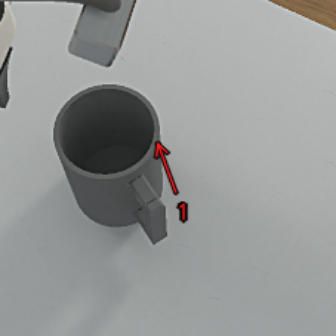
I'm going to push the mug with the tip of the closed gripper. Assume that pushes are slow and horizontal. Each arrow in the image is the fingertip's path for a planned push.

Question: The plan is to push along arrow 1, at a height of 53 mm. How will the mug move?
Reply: It slides, and turns counterclockwise by about 35° (seen from above).
